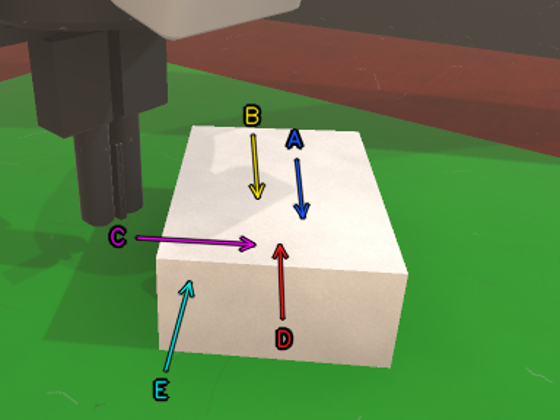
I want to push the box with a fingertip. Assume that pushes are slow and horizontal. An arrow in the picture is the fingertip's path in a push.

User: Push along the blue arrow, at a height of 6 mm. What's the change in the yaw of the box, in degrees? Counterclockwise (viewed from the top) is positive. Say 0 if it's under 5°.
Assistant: -7
